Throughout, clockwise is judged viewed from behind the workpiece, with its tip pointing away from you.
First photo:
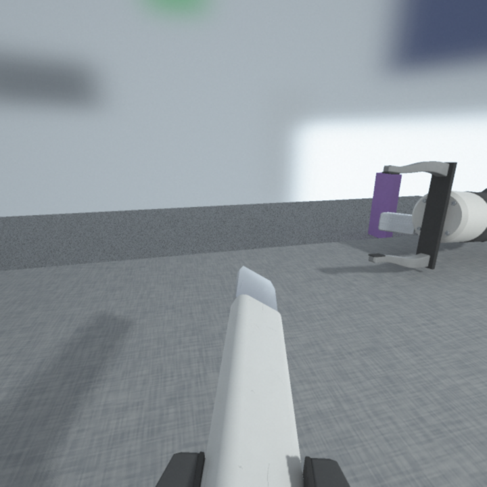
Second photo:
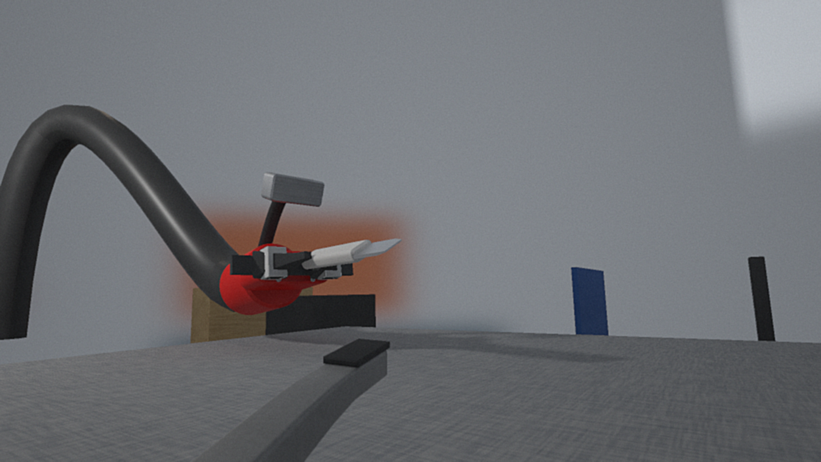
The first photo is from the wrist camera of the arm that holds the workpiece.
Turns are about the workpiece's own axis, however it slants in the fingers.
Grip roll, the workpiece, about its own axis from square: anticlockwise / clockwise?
Clockwise
